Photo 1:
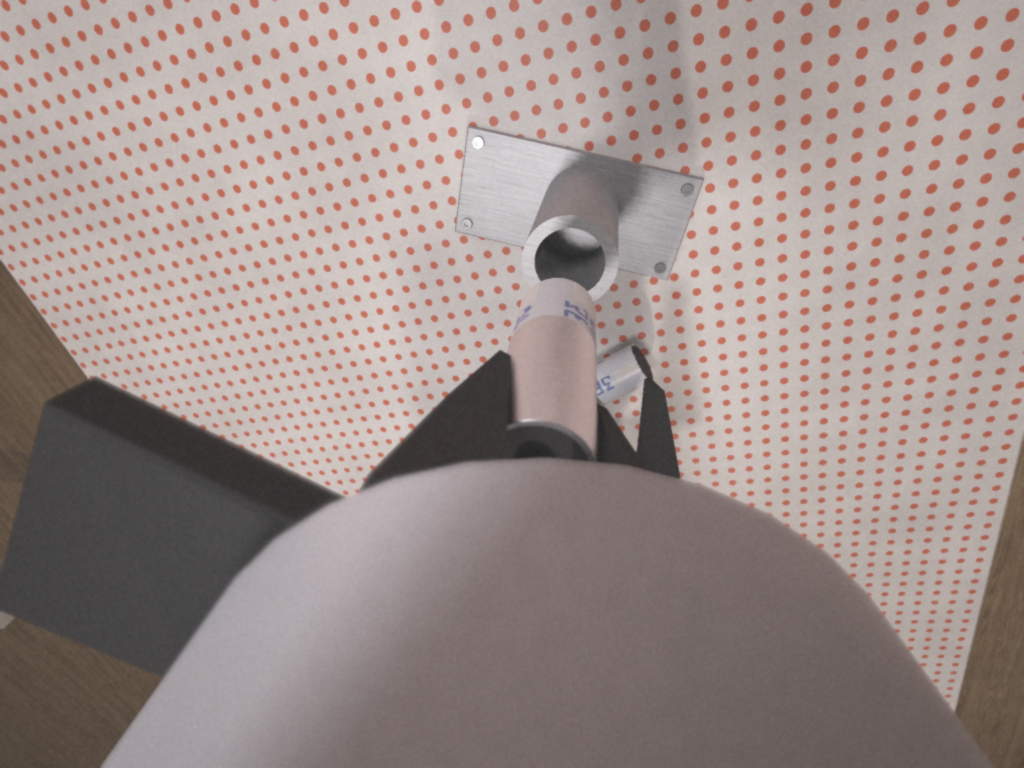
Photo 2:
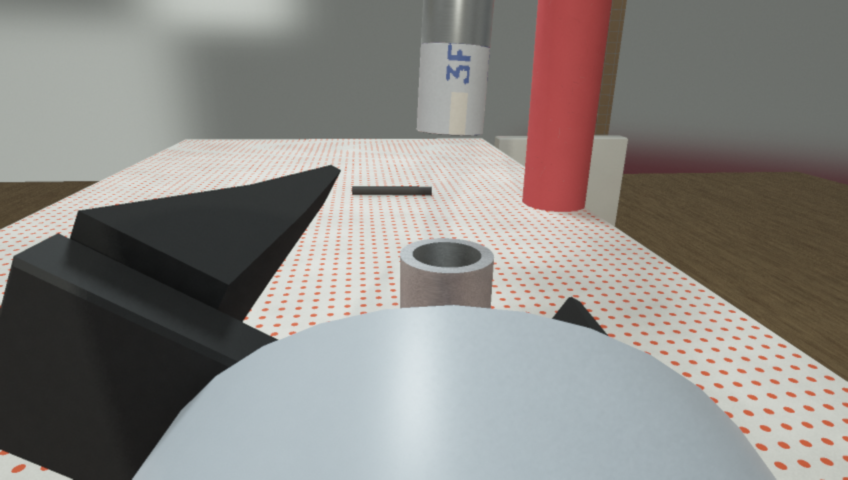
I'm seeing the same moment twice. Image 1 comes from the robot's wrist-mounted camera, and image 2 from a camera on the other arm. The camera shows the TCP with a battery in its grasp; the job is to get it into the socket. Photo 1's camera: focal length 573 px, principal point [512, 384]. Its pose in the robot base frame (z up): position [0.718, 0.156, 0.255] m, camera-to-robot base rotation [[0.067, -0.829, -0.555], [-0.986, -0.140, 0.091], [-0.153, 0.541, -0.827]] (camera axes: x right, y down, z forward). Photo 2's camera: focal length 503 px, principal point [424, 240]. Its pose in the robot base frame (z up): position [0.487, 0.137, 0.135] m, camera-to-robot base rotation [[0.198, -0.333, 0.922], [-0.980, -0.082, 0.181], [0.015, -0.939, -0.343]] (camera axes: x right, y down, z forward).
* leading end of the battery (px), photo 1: [557, 314]
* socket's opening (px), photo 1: [569, 263]
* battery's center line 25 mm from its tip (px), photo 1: [551, 354]
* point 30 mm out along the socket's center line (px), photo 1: [562, 300]
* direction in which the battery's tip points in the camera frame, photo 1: [0.12, -0.49, 0.86]
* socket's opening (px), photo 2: [446, 254]
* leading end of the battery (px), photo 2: [449, 132]
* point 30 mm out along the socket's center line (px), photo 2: [449, 167]
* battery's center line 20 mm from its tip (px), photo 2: [454, 66]
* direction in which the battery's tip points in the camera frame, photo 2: [-0.06, 0.96, 0.29]
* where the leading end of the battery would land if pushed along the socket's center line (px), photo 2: [445, 252]
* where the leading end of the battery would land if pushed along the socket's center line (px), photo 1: [568, 260]
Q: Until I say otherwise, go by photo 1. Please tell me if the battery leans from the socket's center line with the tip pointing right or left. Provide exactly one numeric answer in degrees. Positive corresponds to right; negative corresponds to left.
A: -1
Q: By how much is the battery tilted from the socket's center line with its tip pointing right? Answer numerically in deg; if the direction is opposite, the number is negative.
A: -1
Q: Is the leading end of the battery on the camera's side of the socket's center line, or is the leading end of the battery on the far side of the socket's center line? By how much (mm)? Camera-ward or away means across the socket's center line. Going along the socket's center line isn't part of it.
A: 1 mm to the camera's side
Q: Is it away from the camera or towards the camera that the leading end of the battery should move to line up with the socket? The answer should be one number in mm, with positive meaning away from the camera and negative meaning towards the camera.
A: 1
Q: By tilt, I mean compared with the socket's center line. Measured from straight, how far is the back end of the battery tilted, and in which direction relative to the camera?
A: 4°, toward the camera
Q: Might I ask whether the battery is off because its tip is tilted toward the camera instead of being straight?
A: No
